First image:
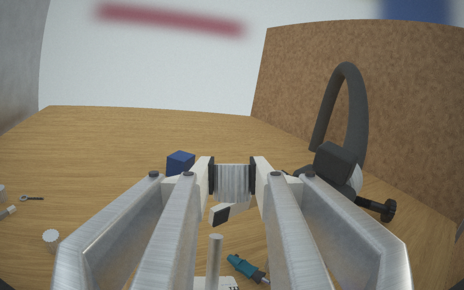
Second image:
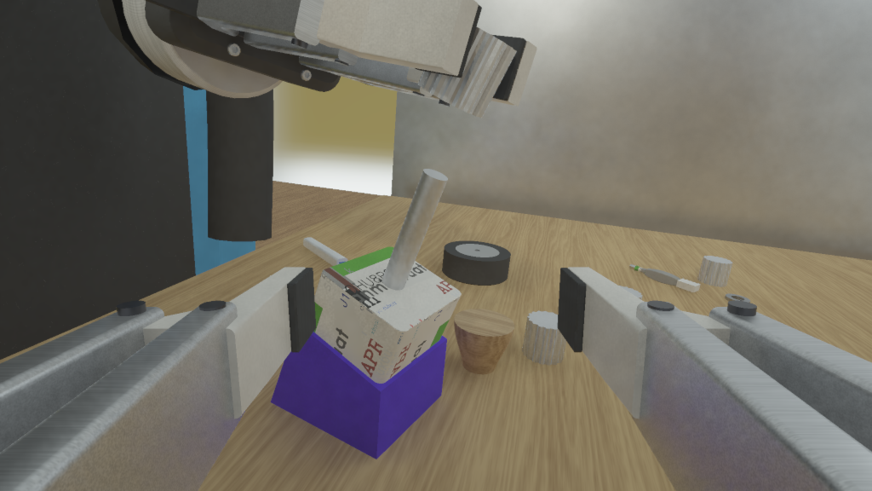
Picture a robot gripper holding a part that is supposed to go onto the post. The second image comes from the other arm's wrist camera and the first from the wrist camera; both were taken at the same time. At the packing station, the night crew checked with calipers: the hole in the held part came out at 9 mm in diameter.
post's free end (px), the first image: (216, 236)
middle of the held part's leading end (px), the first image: (231, 199)
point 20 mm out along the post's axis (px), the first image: (219, 204)
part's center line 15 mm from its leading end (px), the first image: (231, 173)
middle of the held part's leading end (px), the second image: (450, 100)
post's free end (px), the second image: (435, 174)
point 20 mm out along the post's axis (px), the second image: (458, 116)
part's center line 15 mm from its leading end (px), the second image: (474, 51)
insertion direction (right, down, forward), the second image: [-0.35, 0.84, 0.41]
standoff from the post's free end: 24 mm
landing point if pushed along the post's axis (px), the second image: (422, 174)
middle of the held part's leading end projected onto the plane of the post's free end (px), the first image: (227, 236)

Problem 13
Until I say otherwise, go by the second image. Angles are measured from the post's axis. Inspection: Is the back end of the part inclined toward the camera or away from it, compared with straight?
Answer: The back end is inclined 3° away from the camera.

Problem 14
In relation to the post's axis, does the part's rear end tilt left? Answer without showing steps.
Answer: no

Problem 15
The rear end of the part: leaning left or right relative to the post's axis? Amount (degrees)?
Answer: 5° right

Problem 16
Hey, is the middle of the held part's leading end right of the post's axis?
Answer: no

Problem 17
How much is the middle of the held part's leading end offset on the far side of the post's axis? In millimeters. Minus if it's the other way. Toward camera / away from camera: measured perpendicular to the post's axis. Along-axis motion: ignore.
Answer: -5

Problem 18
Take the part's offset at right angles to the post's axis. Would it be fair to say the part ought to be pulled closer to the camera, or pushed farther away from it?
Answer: pushed
